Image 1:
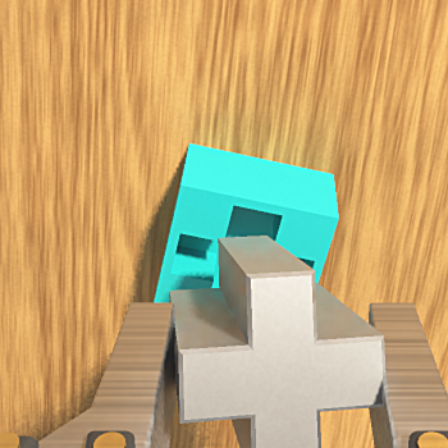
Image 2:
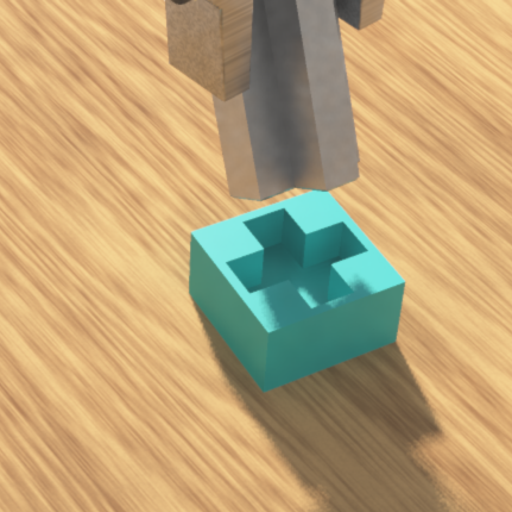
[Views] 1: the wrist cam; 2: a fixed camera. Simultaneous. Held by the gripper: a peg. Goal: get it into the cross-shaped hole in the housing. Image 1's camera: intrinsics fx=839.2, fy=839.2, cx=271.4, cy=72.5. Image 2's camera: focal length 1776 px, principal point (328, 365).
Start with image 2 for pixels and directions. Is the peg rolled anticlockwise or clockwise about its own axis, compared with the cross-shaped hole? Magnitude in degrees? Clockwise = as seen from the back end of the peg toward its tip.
Anticlockwise, 13.6°

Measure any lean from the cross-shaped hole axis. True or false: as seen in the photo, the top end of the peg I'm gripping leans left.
True

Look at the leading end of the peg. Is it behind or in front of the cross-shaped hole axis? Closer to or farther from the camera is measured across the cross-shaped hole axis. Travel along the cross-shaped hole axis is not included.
Behind

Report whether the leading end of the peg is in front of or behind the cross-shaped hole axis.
Behind

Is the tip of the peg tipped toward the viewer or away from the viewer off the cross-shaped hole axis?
Toward

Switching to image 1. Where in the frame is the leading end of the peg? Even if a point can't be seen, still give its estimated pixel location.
(244, 310)

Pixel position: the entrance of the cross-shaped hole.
(242, 267)

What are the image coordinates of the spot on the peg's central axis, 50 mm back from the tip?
(277, 367)

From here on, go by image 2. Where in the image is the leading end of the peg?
(296, 180)

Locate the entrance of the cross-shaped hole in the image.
(297, 256)

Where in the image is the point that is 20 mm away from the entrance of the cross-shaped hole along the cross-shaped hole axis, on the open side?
(303, 196)

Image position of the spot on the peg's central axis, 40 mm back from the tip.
(269, 17)

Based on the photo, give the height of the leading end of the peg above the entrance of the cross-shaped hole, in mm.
21.8 mm

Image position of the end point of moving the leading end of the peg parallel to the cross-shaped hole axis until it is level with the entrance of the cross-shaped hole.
(290, 246)

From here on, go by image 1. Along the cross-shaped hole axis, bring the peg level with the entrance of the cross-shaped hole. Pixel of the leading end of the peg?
(247, 254)
